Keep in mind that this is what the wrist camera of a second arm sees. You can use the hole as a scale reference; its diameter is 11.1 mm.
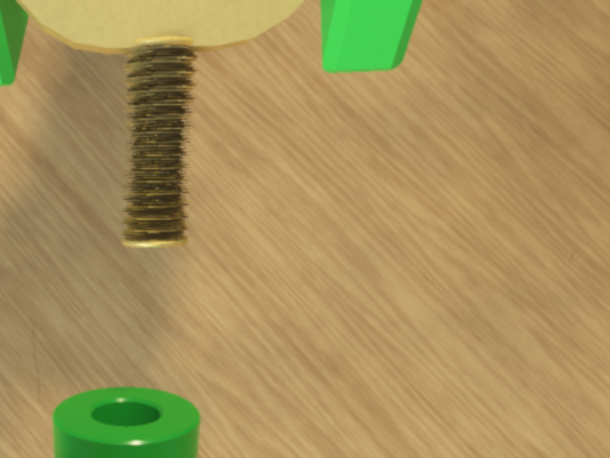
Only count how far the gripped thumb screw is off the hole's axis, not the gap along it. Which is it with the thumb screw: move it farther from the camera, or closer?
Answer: Move it closer to the camera, 3.3 mm.
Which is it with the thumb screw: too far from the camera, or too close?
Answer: Too far from the camera, 3.3 mm.
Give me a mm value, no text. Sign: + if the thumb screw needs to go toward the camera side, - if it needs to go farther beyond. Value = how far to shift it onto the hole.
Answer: 3.3
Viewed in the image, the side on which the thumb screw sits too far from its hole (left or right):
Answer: Right
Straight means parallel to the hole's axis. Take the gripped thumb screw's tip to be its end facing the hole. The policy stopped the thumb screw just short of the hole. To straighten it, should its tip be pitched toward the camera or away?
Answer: Its tip should be pitched away from the camera.
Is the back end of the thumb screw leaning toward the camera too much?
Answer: No
